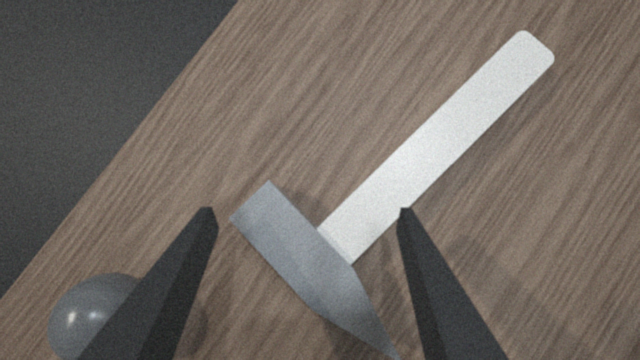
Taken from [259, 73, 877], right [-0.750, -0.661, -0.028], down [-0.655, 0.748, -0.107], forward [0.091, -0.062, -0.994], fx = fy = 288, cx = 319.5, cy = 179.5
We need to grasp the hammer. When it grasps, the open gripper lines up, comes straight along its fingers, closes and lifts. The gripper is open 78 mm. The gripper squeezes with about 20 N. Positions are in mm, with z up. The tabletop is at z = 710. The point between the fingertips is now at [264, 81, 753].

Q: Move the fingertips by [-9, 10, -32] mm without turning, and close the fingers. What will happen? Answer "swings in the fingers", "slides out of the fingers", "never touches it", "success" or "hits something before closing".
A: success

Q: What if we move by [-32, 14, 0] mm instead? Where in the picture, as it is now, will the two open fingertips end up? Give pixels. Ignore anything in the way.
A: [246, 294] and [435, 296]
